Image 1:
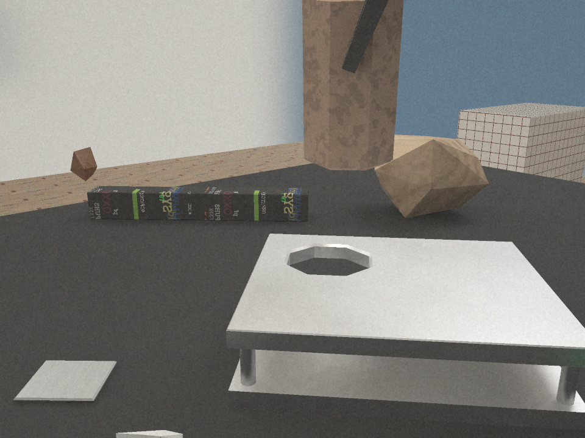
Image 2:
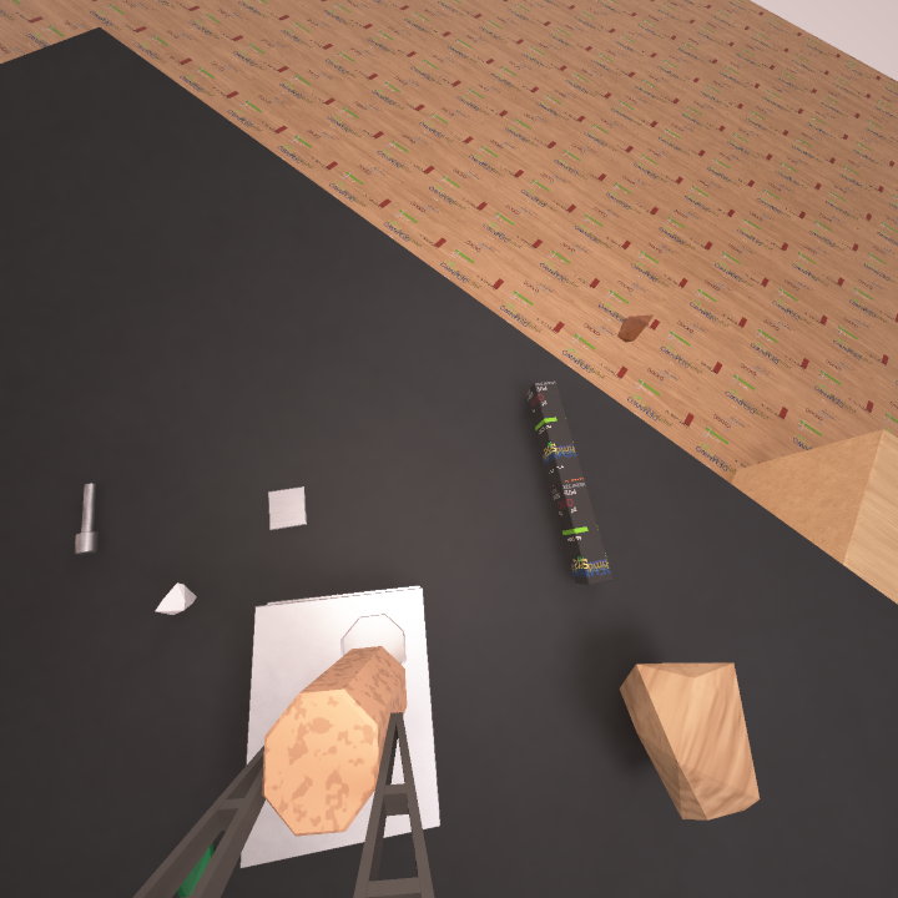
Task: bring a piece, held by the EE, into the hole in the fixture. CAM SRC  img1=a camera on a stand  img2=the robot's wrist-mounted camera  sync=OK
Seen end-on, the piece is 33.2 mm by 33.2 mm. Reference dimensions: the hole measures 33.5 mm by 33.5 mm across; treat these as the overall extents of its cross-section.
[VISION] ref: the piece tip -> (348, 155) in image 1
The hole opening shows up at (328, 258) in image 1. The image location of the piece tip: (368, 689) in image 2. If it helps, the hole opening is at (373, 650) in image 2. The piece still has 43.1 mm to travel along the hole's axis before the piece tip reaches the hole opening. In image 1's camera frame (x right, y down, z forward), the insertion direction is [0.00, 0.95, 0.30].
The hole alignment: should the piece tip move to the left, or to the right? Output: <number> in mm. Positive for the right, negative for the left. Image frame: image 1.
-6.6
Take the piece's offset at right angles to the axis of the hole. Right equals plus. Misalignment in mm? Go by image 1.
6.6 mm
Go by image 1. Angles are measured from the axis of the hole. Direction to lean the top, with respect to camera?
Away from the camera.
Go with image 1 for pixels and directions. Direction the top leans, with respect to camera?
Toward the camera.
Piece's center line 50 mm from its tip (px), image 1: (352, 19)
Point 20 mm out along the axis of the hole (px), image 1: (329, 211)
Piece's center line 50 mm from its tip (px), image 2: (329, 746)
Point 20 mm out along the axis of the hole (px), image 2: (371, 659)
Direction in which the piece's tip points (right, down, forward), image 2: [0.05, 0.31, 0.95]
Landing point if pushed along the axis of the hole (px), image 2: (373, 663)
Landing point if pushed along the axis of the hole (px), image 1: (344, 259)
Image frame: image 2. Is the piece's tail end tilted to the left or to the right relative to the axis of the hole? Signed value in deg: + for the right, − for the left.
-9.9
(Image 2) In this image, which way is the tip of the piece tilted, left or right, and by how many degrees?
Right, 9.9 degrees
